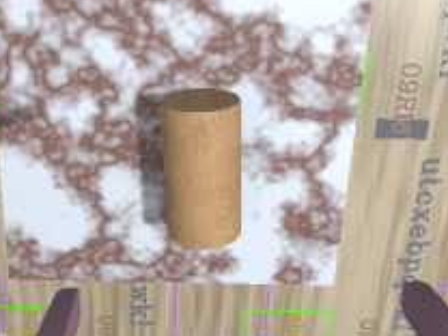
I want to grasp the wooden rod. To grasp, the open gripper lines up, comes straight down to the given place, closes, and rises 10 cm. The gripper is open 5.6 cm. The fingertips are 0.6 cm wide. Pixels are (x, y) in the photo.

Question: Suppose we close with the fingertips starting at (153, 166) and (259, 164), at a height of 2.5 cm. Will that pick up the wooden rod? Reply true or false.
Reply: true
